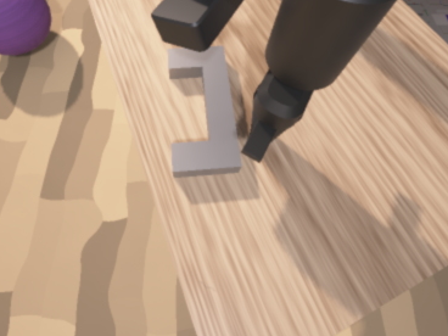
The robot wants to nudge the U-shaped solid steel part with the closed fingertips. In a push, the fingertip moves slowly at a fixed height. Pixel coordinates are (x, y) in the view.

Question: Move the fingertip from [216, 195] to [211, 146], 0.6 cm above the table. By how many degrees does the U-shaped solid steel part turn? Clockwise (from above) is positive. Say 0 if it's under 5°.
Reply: 0
